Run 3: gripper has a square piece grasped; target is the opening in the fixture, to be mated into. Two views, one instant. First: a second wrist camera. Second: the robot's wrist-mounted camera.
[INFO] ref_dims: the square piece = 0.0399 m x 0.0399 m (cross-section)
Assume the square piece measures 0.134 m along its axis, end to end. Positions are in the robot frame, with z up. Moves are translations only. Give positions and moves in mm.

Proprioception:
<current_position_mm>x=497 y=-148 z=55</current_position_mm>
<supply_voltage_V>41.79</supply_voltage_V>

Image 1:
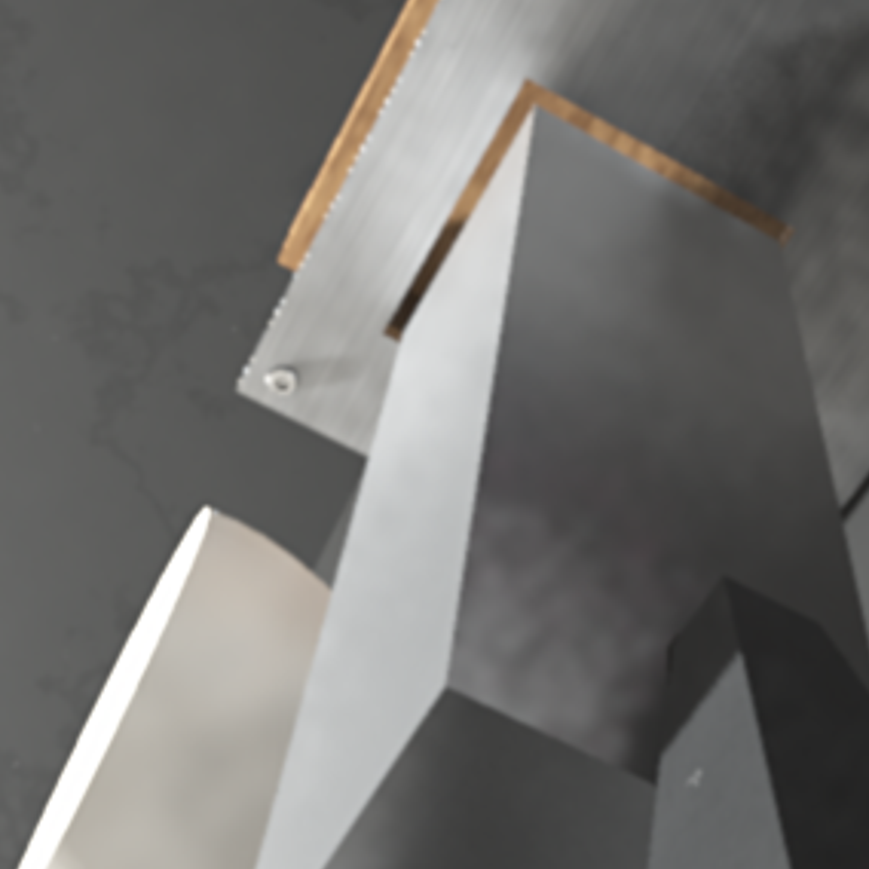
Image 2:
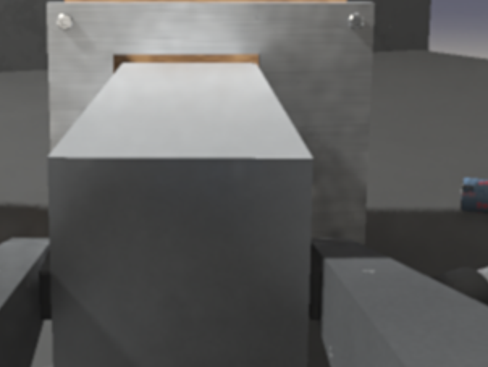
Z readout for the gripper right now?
55 mm
